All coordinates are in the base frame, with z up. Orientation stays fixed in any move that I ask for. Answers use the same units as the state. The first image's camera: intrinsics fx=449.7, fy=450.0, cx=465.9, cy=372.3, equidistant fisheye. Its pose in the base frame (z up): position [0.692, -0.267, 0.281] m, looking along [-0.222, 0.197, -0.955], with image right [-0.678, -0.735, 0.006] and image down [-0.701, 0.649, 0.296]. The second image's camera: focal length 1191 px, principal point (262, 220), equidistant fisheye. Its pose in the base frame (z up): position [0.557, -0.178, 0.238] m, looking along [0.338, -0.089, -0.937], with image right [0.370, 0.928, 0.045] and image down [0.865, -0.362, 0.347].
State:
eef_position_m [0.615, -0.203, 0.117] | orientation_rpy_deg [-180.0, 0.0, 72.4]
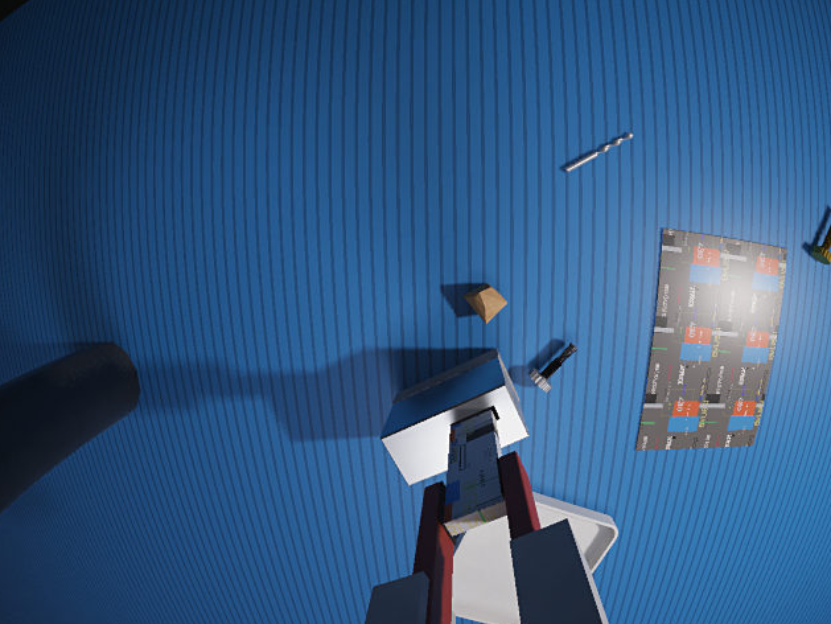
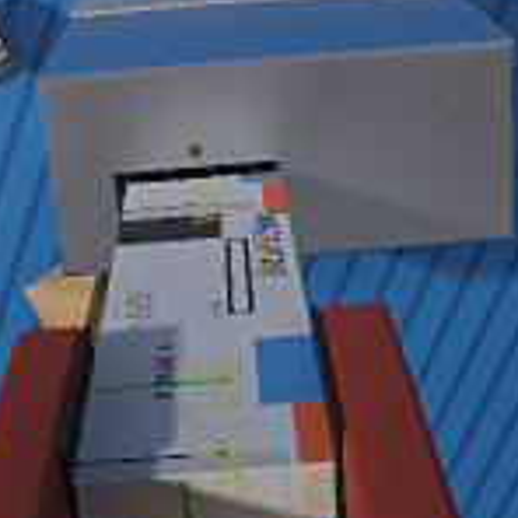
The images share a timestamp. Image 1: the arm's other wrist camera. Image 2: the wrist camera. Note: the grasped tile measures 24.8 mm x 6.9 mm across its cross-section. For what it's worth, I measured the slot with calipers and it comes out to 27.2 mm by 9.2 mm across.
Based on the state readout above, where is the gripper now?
[0.615, -0.203, 0.117]
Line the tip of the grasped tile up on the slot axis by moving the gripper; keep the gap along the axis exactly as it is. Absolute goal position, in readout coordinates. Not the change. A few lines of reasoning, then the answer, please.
Now at [0.615, -0.203, 0.117]
Move by [0.000, -0.001, 0.000]
x: 0.615 + 0.000 = 0.615
y: -0.203 - 0.001 = -0.204
z: 0.117 + 0.000 = 0.117
Final answer: [0.615, -0.204, 0.117]
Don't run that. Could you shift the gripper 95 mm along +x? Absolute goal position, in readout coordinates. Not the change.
[0.710, -0.203, 0.117]
